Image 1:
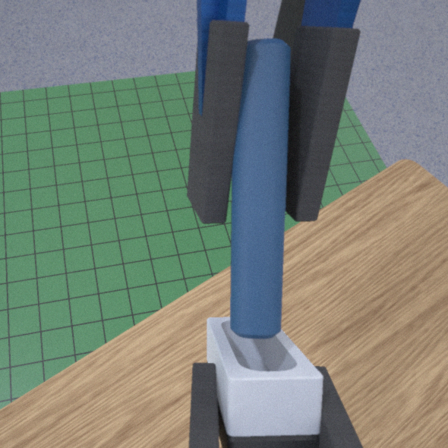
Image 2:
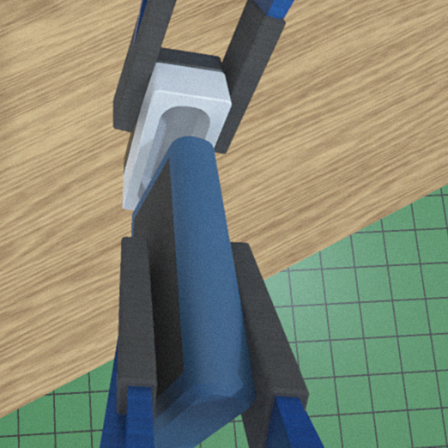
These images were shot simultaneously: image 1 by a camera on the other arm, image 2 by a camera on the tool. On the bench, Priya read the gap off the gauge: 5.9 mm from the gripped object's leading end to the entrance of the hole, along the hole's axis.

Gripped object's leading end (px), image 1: (252, 317)
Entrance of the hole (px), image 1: (254, 341)
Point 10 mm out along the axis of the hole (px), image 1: (254, 305)
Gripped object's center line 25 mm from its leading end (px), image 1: (254, 228)
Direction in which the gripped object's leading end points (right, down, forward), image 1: [0.01, 0.98, 0.18]
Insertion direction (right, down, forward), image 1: [0.01, 0.98, 0.18]
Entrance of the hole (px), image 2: (171, 161)
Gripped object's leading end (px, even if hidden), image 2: (169, 182)
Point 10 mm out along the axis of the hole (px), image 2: (173, 186)
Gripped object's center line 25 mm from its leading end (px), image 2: (174, 253)
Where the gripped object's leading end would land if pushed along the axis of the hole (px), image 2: (168, 168)
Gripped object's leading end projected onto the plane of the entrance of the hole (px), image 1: (251, 337)
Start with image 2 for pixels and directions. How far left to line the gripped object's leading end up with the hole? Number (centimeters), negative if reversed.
-0.09
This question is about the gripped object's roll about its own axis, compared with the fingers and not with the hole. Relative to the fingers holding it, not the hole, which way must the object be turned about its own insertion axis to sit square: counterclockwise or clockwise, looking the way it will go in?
Counterclockwise
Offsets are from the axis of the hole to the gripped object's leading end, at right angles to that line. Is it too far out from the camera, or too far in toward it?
Too far out from the camera, 3.0 mm.
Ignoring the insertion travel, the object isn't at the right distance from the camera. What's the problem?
It's too far from the camera.
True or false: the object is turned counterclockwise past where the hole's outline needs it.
False
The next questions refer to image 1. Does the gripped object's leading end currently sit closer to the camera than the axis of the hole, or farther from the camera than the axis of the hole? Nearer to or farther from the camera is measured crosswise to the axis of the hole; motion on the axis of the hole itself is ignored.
Farther
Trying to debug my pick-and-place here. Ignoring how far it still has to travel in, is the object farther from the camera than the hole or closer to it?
Farther
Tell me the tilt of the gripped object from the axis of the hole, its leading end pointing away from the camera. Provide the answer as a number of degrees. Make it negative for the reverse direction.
0
